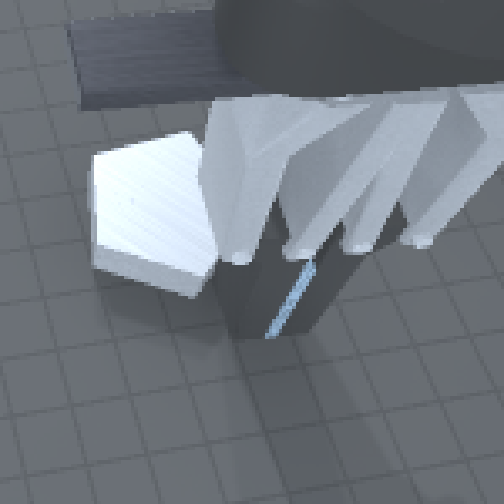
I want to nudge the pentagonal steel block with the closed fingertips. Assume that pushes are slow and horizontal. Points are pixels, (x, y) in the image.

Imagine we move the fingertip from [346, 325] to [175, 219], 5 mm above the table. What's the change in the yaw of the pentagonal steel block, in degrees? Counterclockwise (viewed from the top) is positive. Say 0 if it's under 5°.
0
